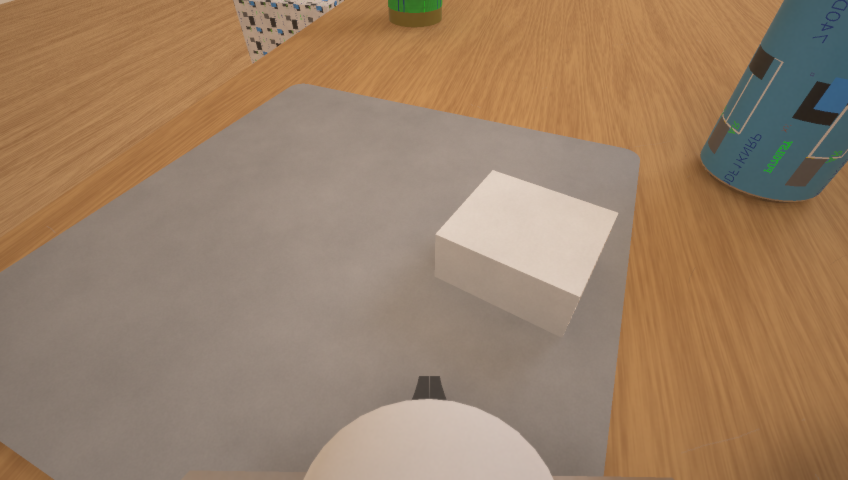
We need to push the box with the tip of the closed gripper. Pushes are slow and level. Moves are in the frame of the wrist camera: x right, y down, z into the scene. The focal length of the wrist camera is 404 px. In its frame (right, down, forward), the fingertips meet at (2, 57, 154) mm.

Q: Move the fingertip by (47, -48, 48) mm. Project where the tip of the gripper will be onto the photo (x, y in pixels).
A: (520, 257)

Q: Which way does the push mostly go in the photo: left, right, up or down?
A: up

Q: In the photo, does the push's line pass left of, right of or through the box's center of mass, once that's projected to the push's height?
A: Through it

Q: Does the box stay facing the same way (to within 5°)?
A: Yes.
